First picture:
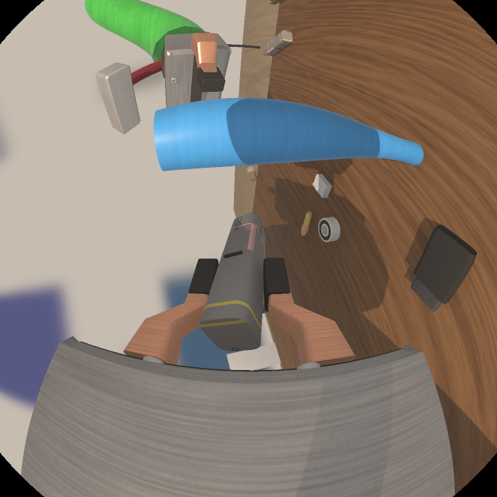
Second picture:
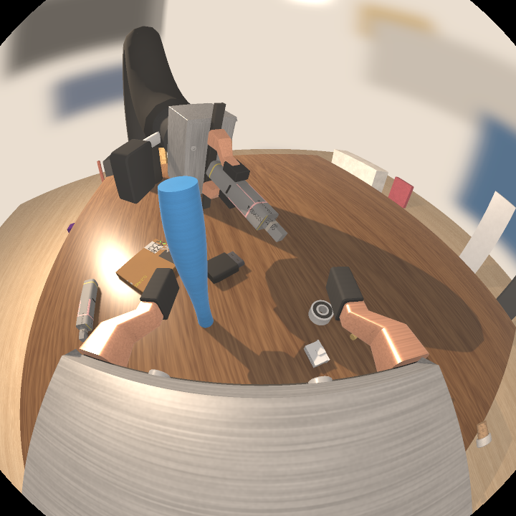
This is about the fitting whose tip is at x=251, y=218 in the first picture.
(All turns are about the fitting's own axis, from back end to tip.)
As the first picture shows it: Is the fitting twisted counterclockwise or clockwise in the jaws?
counterclockwise

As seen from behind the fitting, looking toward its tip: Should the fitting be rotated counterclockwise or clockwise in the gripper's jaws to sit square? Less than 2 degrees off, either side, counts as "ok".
clockwise

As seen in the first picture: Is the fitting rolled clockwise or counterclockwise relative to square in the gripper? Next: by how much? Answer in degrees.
18 degrees counterclockwise
